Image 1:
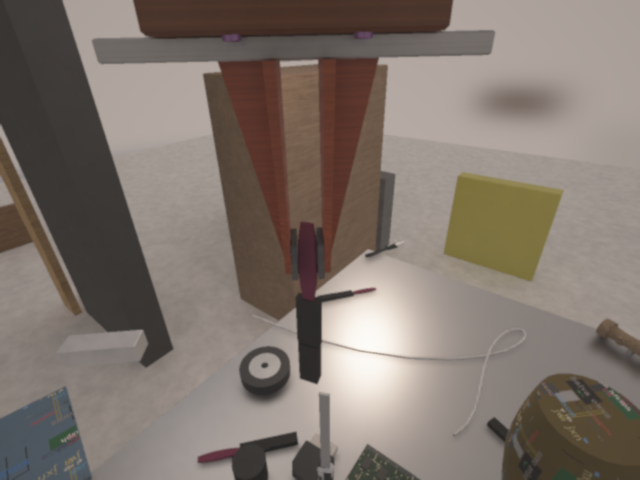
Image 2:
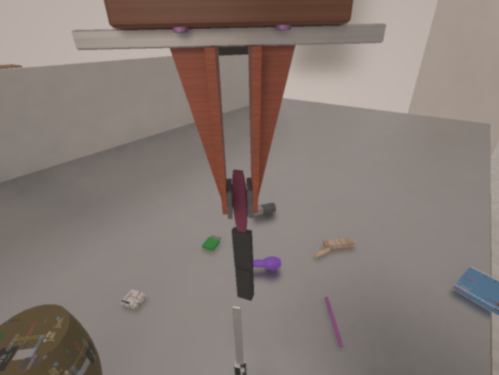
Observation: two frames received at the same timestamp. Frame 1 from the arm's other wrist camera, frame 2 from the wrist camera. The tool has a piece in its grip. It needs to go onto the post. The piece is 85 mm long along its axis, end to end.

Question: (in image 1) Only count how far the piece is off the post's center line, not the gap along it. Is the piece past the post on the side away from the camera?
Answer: Yes
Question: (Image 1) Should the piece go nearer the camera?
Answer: Yes
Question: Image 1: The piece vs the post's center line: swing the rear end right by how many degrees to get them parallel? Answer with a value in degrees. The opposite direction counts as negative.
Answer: -1
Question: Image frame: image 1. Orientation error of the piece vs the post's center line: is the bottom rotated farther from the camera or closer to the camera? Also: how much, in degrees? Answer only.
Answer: Farther, 2°
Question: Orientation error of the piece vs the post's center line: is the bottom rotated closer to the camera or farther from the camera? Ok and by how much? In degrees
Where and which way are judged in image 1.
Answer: Farther, 2°
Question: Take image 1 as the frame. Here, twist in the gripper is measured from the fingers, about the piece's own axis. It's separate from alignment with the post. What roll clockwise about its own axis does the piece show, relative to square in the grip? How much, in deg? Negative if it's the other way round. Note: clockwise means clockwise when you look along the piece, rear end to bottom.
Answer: 24
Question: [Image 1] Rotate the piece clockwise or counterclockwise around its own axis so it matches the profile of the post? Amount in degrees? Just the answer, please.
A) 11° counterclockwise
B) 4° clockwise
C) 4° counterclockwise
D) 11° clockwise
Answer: A
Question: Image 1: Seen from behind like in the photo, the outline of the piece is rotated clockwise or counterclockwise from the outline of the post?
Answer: clockwise
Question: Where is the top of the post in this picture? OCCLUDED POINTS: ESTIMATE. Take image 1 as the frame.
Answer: (324, 393)
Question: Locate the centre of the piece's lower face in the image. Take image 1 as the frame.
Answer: (310, 377)
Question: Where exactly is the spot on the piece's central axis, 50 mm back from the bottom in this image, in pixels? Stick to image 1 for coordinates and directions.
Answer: (308, 298)
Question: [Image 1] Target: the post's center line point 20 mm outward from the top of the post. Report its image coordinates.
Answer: (323, 365)
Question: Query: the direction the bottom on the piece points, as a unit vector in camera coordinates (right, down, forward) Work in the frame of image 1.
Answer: [0.00, 0.86, 0.51]
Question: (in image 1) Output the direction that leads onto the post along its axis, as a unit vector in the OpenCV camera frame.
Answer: [0.02, 0.87, 0.49]
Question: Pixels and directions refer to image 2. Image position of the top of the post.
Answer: (236, 306)
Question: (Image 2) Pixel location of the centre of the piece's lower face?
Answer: (245, 295)
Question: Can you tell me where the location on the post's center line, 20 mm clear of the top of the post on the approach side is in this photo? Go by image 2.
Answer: (234, 284)
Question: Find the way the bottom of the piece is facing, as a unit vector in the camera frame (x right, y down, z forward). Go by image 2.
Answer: [0.04, 0.88, 0.47]
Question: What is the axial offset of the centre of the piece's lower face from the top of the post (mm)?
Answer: 11.1 mm
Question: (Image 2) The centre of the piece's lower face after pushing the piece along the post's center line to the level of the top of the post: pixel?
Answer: (246, 307)
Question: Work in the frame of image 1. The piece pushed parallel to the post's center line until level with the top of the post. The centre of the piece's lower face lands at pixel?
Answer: (311, 392)
